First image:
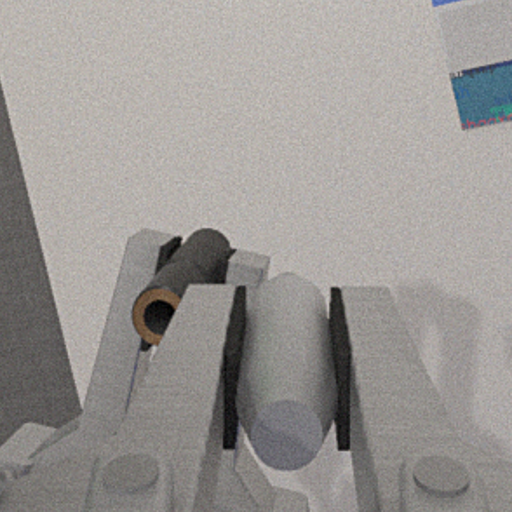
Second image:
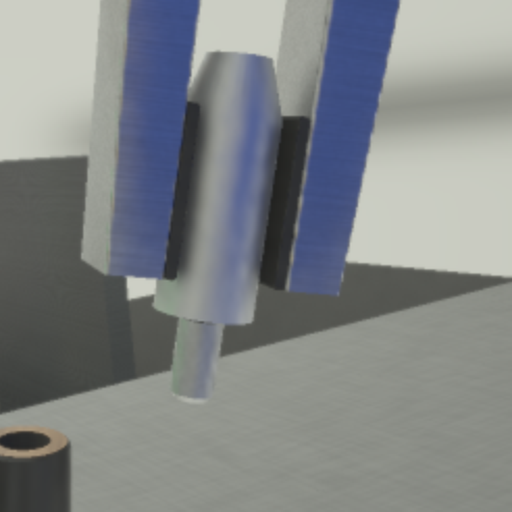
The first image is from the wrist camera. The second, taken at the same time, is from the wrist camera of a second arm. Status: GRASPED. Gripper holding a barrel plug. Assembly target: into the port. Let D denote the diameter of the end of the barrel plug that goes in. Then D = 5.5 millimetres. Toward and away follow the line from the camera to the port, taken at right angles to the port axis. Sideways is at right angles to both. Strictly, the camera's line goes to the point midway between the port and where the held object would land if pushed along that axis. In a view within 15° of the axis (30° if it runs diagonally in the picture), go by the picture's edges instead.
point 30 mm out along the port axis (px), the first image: [90, 412]
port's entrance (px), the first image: [160, 317]
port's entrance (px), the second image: [23, 440]

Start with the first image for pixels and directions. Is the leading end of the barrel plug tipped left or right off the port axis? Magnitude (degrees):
6.8 degrees left

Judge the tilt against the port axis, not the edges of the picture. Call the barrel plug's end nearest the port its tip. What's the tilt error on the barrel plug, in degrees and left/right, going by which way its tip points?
6.8° left
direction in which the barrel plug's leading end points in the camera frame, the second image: [-0.12, 0.99, 0.11]
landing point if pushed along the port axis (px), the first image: [289, 284]

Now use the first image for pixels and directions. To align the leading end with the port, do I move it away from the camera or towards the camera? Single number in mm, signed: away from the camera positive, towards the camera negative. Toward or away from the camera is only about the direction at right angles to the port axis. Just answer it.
17

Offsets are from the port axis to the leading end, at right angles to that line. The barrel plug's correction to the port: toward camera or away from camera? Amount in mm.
Away from camera, 17 mm.
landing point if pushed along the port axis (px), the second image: [190, 407]

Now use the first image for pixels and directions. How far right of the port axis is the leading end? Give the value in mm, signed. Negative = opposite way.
16

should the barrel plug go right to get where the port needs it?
no
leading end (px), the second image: [190, 398]
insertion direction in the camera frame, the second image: [0.01, 0.99, 0.13]
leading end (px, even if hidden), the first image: [288, 286]
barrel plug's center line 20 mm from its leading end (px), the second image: [212, 240]
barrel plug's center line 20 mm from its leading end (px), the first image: [287, 341]
